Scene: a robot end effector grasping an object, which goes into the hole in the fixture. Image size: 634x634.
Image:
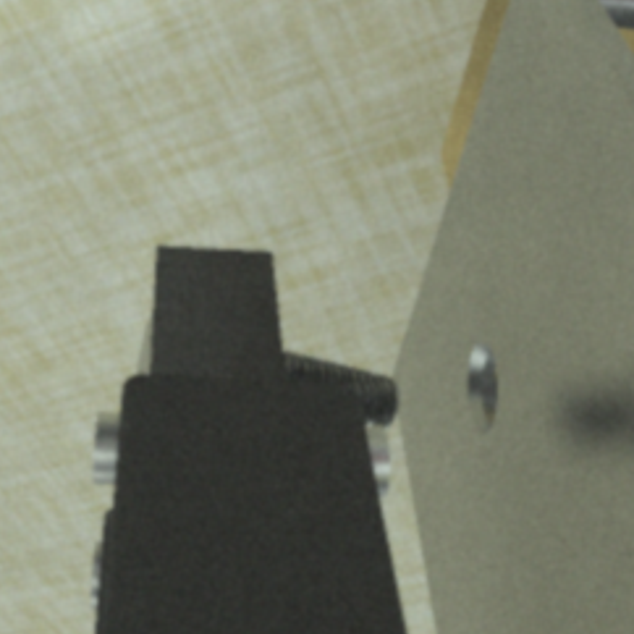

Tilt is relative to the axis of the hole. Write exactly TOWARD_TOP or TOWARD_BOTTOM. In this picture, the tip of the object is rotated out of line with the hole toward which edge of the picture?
TOWARD_BOTTOM
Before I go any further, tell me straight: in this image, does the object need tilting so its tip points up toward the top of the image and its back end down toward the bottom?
Yes
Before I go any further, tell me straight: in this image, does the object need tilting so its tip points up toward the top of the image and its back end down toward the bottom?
Yes
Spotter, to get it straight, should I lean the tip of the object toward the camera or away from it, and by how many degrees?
Toward the camera, 11°
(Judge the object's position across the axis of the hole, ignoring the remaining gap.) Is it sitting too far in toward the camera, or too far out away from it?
Too far out away from it
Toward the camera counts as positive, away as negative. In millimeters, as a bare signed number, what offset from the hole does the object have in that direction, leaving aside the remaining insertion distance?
-2
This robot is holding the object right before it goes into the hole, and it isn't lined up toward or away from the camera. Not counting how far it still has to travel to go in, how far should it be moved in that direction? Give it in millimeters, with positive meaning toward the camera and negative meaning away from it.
+2 mm
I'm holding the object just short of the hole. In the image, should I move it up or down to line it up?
up
